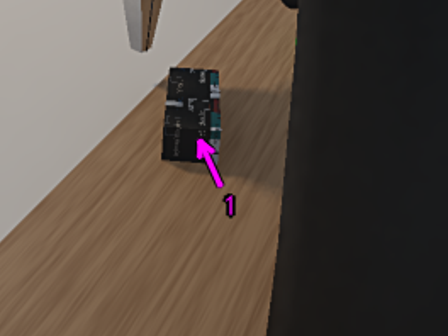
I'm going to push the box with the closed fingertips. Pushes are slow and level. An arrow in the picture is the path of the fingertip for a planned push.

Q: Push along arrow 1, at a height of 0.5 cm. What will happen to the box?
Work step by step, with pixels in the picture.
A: The push goes from (220, 184) to (200, 141).
In the picture, it goes mostly up.
The center of mass is at (191, 112). Projected to the push's height, it's at (190, 121).
The push's line passes through the center of mass.
Pushing up, through the center of mass, slides it with almost no turn.
Answer: It slides along with almost no turn.
